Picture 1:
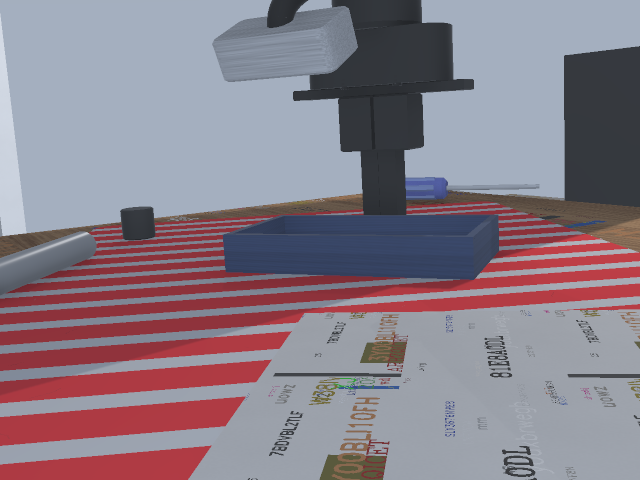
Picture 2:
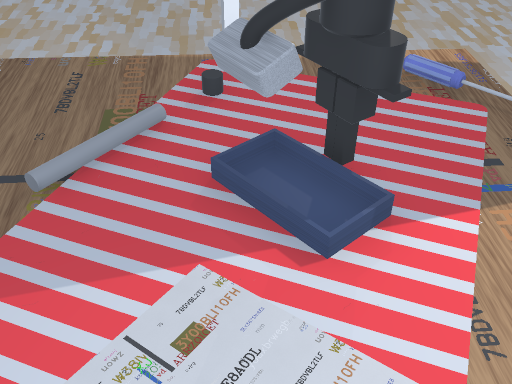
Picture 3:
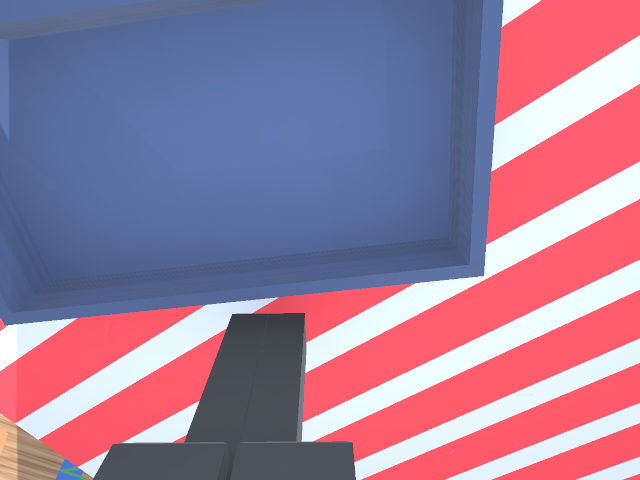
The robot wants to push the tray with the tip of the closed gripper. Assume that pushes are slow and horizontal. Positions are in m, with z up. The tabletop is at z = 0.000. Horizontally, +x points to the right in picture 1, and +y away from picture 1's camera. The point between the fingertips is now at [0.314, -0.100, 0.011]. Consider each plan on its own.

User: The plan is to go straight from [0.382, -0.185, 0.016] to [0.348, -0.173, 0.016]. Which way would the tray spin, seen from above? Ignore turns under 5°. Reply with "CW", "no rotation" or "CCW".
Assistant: no rotation

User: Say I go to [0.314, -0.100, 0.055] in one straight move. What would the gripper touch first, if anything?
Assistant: Nothing

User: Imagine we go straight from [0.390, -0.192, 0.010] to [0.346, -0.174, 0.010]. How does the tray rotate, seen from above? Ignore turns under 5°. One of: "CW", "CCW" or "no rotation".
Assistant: no rotation

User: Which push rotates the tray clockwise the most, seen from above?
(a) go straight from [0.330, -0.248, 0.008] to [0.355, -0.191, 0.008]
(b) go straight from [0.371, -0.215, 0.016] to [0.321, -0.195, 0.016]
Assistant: (b)

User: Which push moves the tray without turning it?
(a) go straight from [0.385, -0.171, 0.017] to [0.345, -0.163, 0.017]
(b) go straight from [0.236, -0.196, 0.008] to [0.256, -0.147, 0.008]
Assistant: (a)
